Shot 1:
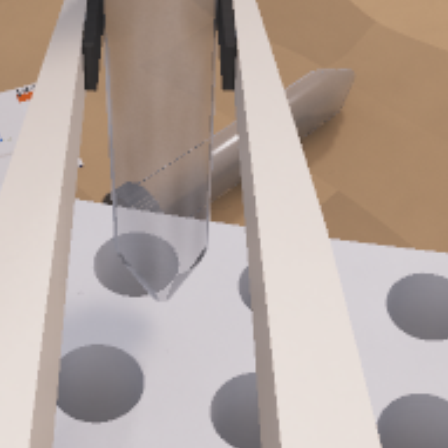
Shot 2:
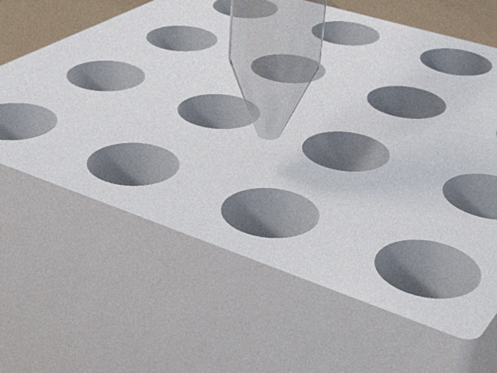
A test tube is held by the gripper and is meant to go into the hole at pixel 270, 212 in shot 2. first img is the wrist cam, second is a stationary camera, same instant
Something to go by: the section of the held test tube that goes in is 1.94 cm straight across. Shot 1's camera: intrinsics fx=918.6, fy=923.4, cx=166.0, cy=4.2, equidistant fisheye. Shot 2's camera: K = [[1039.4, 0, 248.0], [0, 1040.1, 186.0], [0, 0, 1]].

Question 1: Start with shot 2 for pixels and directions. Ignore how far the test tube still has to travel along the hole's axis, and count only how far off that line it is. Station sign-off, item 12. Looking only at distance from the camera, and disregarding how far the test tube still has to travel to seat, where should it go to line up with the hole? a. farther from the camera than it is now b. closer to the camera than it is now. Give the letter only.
b
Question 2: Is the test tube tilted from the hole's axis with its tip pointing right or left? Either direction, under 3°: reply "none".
none
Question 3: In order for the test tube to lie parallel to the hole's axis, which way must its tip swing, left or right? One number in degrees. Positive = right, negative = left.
0.0
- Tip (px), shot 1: (161, 293)
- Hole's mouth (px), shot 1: (136, 263)
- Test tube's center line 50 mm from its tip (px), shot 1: (160, 121)
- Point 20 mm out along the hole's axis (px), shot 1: (134, 205)
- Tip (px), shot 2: (268, 134)
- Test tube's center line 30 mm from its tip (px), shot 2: (278, 2)
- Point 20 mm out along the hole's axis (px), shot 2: (277, 124)
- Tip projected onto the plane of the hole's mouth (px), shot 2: (265, 171)
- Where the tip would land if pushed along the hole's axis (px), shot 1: (161, 318)
